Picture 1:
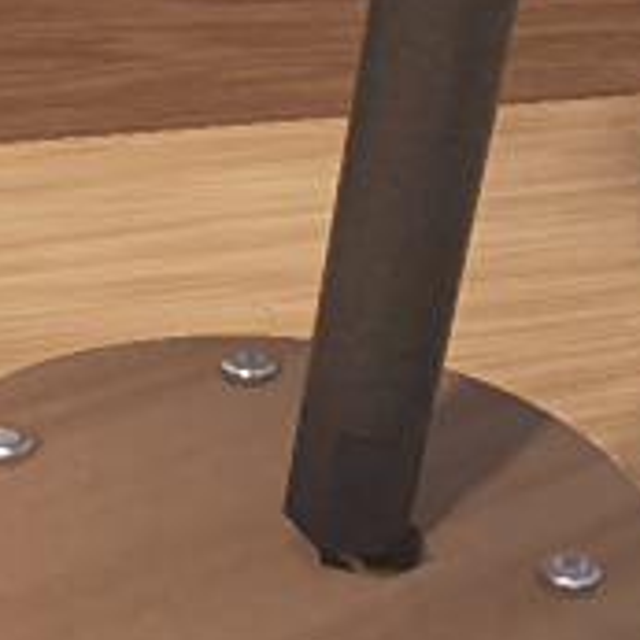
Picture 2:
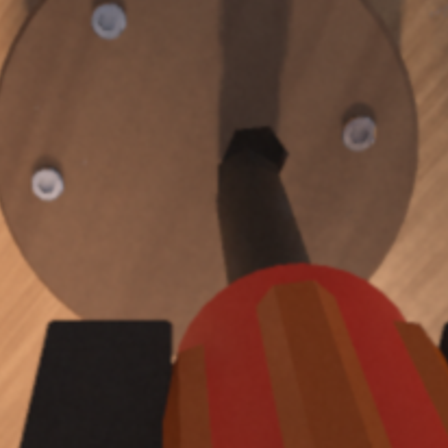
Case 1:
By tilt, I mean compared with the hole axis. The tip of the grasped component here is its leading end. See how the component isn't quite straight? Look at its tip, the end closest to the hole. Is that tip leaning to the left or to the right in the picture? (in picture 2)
Left
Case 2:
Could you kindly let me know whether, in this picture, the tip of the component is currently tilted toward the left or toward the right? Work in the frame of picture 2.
The tip is tilted toward the left.
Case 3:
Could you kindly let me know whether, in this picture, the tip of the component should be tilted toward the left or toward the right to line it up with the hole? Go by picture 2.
The tip should be tilted toward the right.
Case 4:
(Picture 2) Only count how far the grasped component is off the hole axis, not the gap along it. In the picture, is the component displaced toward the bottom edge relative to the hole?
Yes
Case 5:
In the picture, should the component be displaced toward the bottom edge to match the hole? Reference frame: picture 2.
No
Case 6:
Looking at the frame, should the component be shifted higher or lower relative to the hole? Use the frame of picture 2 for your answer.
Higher
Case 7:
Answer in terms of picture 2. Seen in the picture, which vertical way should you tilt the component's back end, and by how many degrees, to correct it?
Up, 3°
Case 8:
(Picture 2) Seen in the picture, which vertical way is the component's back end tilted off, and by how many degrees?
Down, 3°
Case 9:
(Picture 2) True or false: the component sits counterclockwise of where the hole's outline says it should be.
True.
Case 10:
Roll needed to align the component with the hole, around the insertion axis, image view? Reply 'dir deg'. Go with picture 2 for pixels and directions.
cw 22
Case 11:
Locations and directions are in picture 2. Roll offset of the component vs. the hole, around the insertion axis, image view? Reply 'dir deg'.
ccw 22
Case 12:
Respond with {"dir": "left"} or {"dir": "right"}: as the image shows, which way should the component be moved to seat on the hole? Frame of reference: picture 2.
{"dir": "right"}
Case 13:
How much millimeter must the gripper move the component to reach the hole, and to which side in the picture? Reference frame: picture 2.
1 mm to the right
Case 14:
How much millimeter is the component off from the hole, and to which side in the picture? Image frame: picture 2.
1 mm to the left
